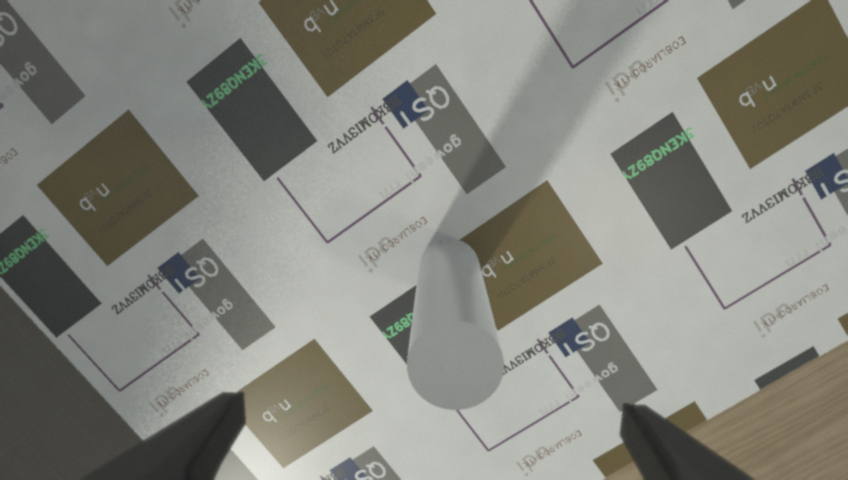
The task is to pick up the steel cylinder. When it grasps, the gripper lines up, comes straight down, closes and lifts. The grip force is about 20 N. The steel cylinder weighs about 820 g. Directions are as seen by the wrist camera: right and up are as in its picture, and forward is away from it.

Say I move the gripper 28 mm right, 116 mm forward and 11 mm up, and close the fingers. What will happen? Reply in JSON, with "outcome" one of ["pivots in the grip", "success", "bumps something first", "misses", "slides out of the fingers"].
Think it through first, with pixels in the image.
Open fingertips: (407, 293) and (586, 298)
Their height above the table: 83 mm
Way in: clear.
The fingers overlap it by 36 mm from their tips.
They meet a corner or a slope.
That's too steep for friction to hold.
Answer: {"outcome": "slides out of the fingers"}

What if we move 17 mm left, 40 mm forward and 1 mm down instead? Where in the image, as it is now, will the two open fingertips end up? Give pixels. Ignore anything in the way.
(231, 366) and (503, 373)

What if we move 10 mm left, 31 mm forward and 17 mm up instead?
(244, 302) and (534, 310)

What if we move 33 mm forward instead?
(287, 367) and (573, 375)
